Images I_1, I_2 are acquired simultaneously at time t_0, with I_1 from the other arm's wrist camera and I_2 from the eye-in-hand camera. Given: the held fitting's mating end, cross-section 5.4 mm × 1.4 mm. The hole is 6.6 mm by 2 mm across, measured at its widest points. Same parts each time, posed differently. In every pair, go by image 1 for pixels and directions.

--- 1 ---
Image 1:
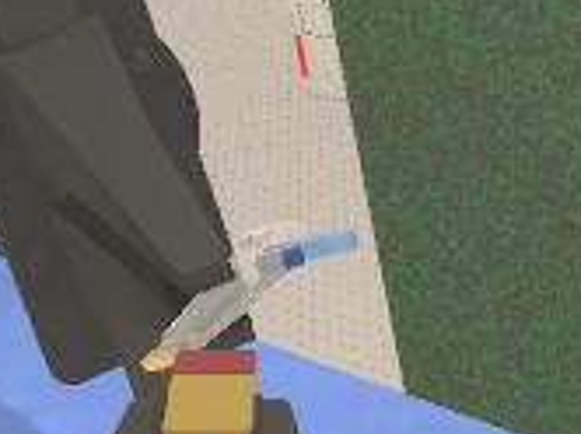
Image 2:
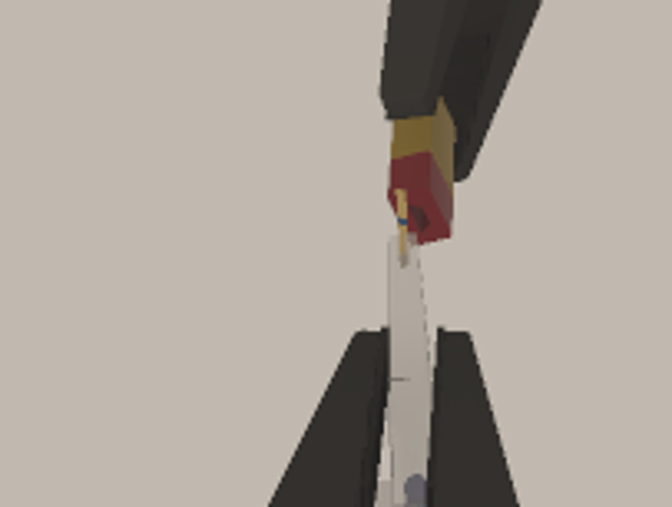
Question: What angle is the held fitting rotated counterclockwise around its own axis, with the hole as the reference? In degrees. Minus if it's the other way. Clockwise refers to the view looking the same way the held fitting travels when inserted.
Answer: -18
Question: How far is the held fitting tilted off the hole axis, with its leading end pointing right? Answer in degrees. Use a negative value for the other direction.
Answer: -19
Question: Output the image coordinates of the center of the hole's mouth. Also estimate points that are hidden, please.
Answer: (216, 373)
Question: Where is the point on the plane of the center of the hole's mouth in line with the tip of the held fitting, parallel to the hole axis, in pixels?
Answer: (155, 375)

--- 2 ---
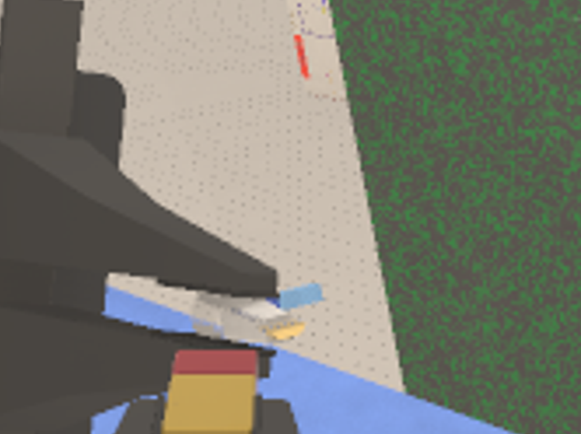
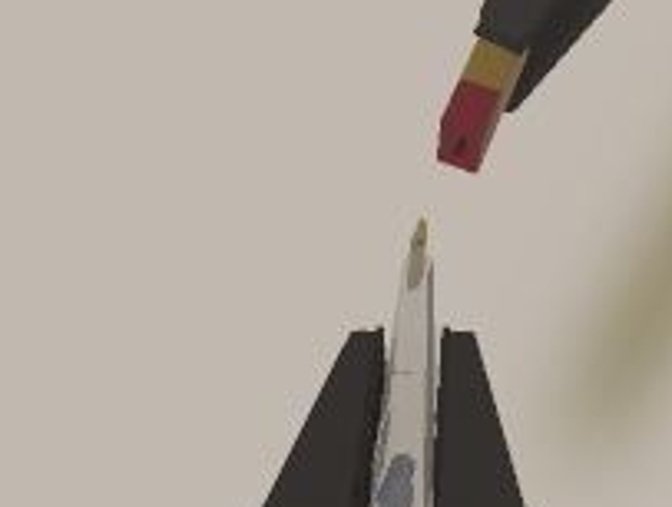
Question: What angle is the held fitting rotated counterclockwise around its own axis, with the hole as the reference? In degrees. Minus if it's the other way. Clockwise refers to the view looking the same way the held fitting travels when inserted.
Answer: -11
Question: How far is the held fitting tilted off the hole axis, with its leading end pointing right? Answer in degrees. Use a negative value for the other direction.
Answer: 12
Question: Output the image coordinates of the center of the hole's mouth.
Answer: (216, 373)
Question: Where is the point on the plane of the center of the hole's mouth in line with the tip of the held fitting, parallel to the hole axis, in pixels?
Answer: (289, 358)

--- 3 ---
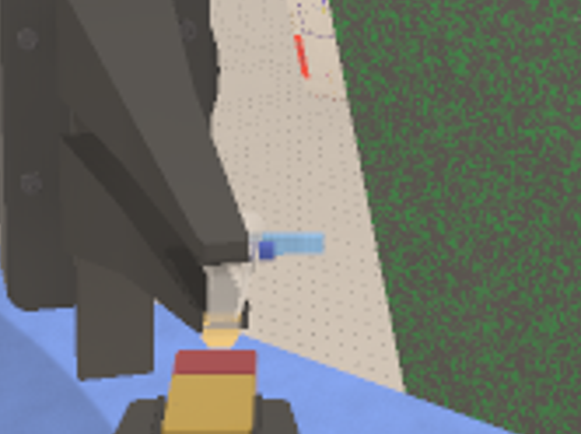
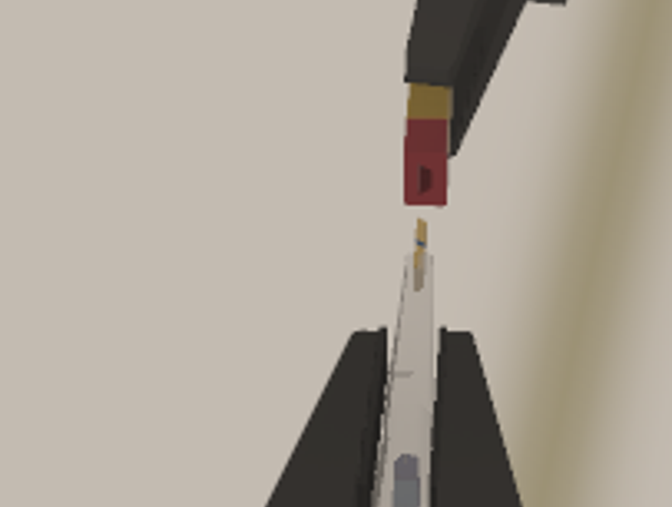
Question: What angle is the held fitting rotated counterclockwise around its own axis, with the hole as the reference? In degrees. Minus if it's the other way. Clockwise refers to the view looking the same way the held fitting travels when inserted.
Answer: 0
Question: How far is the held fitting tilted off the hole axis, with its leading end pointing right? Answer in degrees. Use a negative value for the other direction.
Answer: 0
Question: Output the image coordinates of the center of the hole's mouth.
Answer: (216, 373)
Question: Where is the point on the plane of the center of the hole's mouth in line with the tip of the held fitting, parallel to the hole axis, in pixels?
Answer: (216, 373)

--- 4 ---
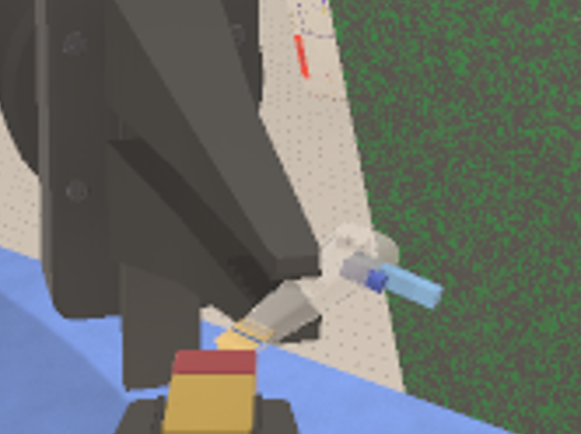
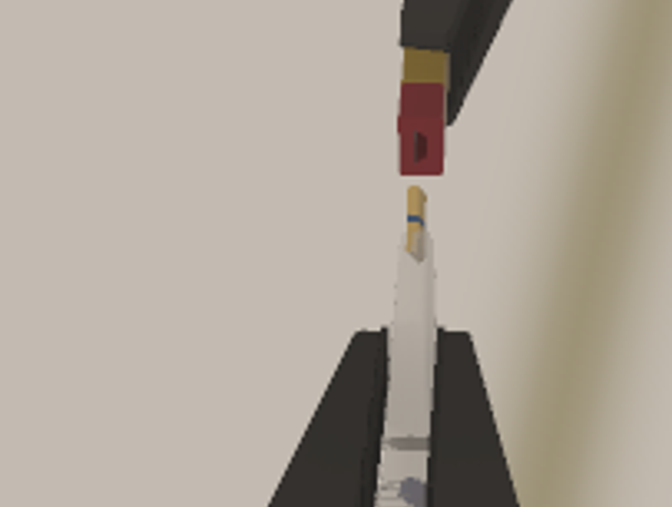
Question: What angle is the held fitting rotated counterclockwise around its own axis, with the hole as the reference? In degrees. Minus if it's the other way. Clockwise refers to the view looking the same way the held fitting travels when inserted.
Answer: 15
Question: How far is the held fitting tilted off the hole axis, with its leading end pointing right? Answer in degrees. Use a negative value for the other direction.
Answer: -26
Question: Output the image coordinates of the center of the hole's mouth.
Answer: (216, 373)
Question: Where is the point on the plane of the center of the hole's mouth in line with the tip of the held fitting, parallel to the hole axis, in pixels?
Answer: (227, 373)
